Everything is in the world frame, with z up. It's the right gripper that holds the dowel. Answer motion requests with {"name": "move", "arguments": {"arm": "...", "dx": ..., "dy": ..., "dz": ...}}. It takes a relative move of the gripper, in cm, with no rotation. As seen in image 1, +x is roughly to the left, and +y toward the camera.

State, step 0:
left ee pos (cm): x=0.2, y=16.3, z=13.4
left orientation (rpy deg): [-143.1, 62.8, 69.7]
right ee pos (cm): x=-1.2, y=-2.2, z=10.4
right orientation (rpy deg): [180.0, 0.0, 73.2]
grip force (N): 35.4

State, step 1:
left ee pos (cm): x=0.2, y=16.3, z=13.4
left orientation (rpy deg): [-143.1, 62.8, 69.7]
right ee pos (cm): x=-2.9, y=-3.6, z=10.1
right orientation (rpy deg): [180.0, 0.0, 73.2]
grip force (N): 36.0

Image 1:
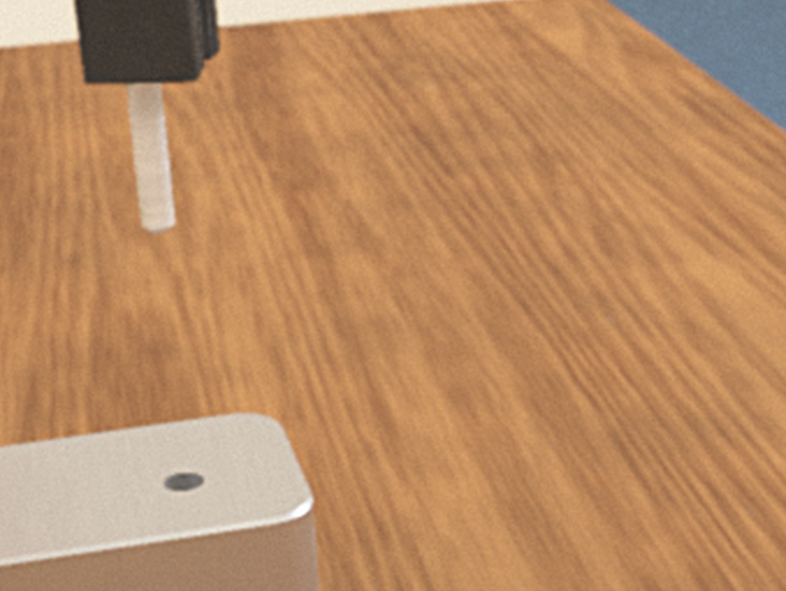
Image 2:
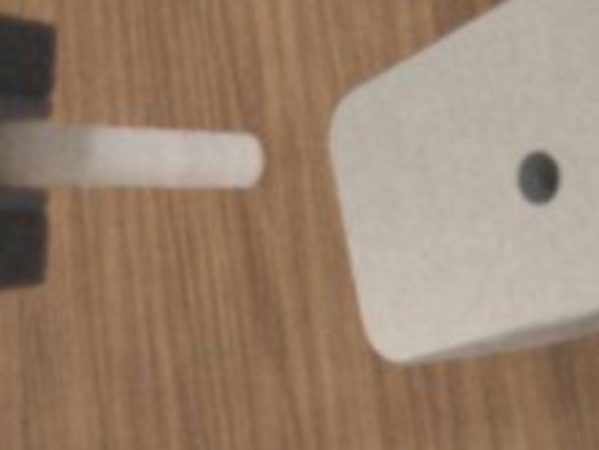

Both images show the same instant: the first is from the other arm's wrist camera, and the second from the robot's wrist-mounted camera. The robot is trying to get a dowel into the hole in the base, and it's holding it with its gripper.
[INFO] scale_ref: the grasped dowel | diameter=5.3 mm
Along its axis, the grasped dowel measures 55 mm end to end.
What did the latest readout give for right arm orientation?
[180.0, 0.0, 73.2]
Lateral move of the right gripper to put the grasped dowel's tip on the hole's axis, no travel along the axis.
{"name": "move", "arguments": {"arm": "right", "dx": 0.0, "dy": 0.1, "dz": 0.0}}
